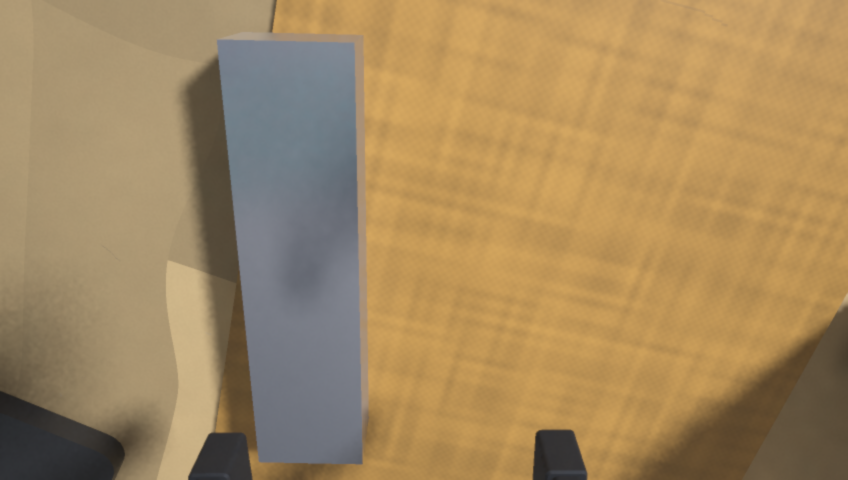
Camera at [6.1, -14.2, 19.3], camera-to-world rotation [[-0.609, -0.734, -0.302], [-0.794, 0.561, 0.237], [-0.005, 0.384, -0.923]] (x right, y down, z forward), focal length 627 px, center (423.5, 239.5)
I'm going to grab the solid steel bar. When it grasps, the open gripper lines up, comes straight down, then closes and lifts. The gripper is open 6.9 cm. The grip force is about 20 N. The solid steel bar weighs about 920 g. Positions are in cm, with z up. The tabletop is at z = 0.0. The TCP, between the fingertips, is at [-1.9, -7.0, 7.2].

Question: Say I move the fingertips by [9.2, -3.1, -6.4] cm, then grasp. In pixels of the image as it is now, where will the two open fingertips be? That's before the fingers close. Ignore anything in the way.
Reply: [163, 39] and [407, 35]

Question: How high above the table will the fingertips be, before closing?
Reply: 0.8 cm

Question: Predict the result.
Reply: It swings in the fingers, since they grip too far from its center of mass.

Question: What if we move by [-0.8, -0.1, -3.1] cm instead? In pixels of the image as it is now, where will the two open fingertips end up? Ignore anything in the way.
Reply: [301, 398] and [536, 396]

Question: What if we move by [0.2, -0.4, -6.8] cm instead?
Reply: [306, 308] and [509, 306]

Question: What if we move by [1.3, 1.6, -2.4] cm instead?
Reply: [198, 396] and [446, 394]
